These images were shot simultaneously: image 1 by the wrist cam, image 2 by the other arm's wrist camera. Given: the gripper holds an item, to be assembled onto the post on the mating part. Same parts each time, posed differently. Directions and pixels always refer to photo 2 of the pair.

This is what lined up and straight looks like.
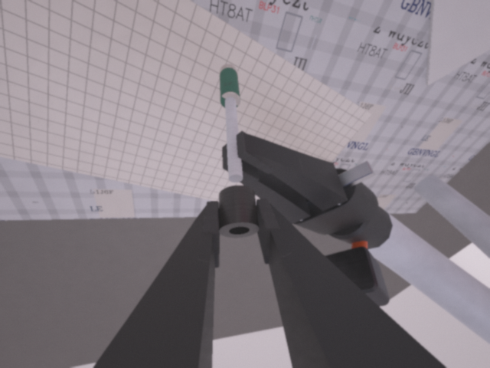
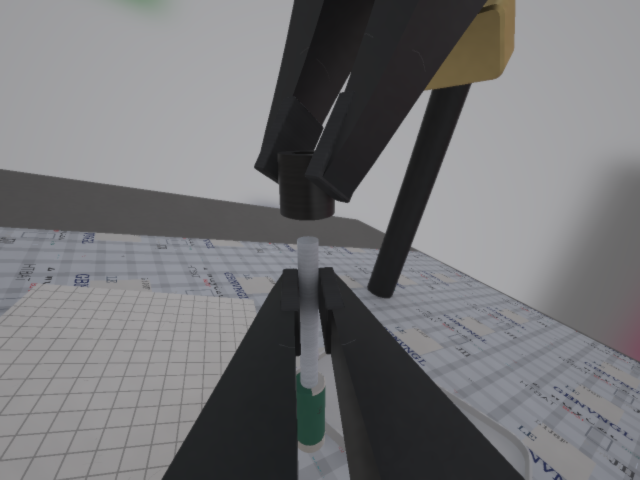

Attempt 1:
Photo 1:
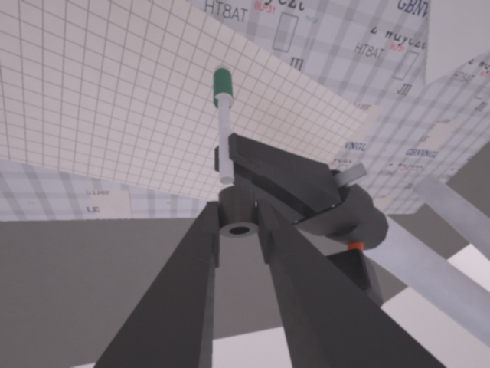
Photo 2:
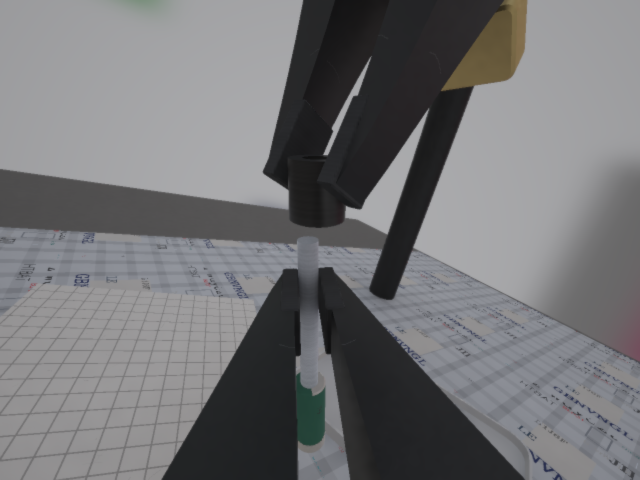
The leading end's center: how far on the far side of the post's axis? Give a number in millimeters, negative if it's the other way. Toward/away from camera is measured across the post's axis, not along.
-3.3

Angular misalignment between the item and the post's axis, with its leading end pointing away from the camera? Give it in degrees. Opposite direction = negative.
1

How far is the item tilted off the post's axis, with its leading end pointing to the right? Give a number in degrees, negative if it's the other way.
-1
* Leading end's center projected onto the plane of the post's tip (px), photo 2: (317, 243)
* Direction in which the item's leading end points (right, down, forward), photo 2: [-0.02, 0.93, 0.38]

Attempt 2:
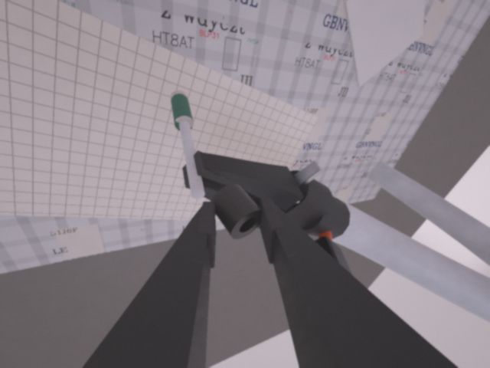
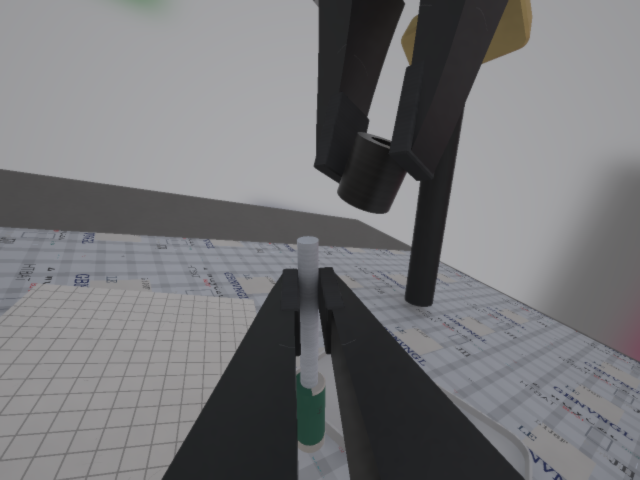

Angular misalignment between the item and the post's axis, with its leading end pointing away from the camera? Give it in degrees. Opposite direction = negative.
8

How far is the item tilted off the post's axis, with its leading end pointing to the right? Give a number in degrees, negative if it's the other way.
-17
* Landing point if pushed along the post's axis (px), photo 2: (360, 240)
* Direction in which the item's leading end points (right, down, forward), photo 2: [-0.29, 0.83, 0.48]
